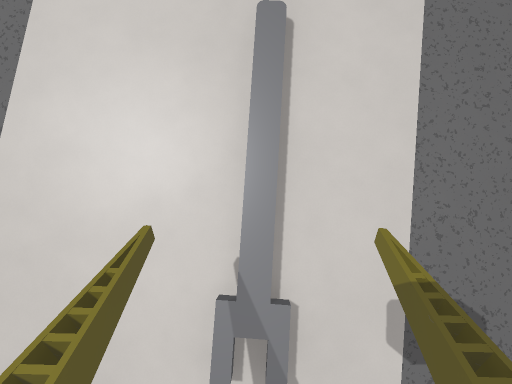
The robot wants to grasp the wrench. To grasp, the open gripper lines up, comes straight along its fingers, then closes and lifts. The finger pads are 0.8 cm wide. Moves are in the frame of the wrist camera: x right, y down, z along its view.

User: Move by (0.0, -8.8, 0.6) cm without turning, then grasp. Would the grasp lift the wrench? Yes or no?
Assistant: No

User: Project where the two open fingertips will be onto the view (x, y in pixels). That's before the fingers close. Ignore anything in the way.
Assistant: (158, 32) and (370, 30)

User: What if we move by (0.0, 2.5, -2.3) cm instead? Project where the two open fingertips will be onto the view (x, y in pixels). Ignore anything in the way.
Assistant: (126, 318) and (408, 324)

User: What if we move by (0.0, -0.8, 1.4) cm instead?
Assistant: (164, 211) and (362, 213)

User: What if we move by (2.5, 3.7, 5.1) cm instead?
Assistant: (225, 280) and (379, 283)

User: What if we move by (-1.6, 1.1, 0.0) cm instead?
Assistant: (116, 257) and (338, 260)

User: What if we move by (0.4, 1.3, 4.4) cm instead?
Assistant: (189, 242) and (348, 244)
